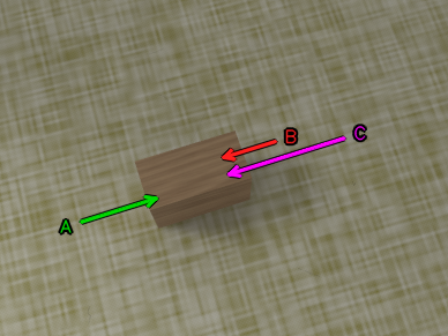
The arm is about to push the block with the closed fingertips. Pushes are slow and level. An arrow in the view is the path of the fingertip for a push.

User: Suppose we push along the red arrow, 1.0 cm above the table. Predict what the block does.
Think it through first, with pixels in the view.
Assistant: The push goes from [275, 141] to [223, 157].
In the view, it goes mostly left.
The center of mass is at [195, 181]. Projected to the push's height, it's at [196, 185].
The push's line passes above the center of mass.
Pushing left, above the center of mass, turns it counterclockwise.
Answer: It slides, and turns counterclockwise by about 15° (seen from above).
